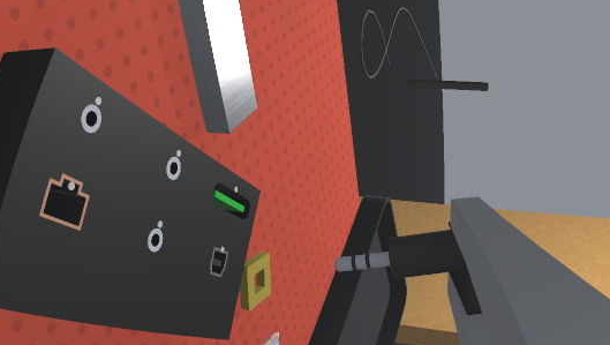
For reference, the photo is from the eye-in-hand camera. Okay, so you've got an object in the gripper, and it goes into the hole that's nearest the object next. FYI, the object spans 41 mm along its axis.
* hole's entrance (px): (155, 240)
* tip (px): (336, 264)
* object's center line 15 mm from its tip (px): (396, 257)
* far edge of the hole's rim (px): (159, 240)
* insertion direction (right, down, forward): [-0.94, -0.07, 0.34]
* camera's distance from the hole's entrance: 15.8 cm
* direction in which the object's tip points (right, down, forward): [-0.96, 0.16, 0.22]
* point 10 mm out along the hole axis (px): (182, 245)
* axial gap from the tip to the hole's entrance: 54.3 mm
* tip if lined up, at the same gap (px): (332, 271)
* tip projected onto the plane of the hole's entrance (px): (161, 234)

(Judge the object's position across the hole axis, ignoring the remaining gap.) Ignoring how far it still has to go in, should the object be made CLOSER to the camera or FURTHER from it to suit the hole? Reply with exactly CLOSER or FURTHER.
CLOSER

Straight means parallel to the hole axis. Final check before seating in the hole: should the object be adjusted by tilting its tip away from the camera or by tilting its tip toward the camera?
It should be adjusted by tilting its tip 4° away from the camera.

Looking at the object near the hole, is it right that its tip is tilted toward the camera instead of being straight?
Yes
